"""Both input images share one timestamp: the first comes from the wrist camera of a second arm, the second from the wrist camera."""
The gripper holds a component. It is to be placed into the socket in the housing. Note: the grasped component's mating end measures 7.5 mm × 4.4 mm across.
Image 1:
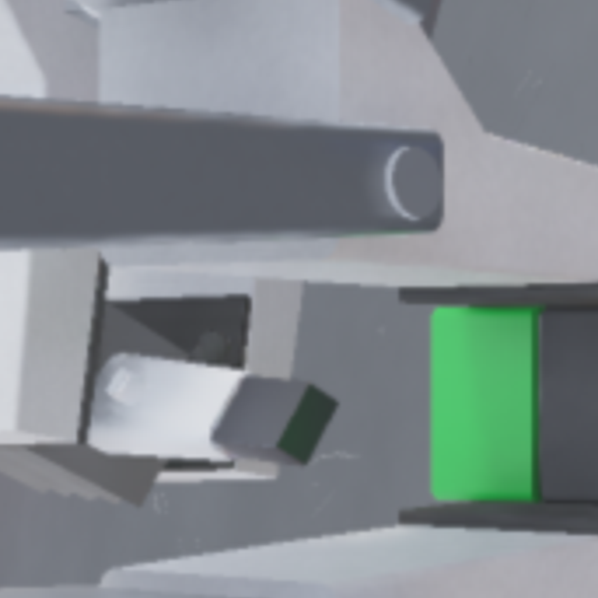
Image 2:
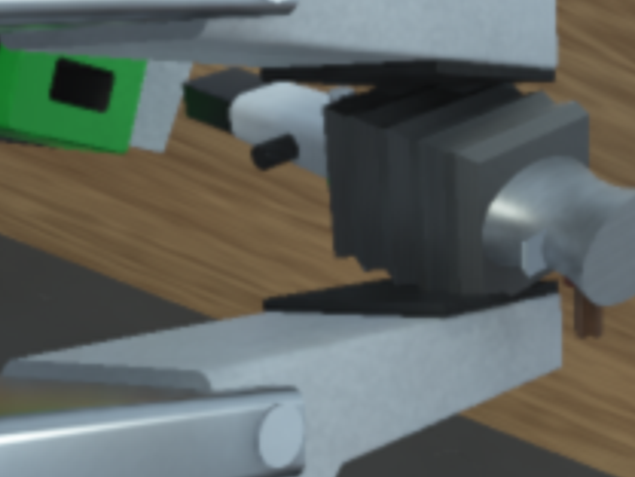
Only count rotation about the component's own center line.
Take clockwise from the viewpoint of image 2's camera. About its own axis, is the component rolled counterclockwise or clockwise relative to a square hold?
Counterclockwise

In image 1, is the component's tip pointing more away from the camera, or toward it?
Toward

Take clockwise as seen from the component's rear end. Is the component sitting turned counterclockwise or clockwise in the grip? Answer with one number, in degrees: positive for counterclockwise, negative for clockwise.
+18

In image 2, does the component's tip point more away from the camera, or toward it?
Away
